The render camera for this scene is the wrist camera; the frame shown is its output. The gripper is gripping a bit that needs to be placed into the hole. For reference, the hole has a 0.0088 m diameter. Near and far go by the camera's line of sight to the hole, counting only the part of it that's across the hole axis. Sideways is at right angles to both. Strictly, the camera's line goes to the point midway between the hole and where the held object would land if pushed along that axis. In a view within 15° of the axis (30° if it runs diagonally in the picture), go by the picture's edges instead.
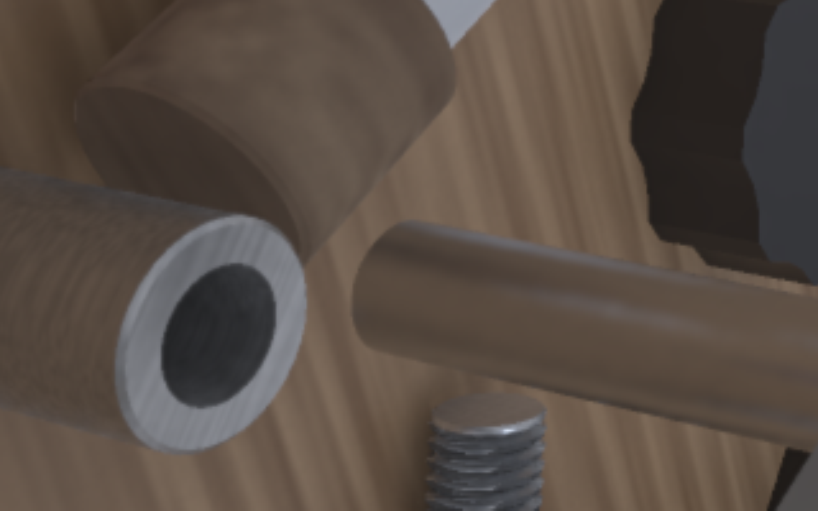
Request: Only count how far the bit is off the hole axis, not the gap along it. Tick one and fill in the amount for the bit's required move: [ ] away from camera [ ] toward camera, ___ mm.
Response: Toward camera, 3 mm

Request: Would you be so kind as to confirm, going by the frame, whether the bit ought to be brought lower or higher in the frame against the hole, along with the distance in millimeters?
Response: Lower, 5 mm
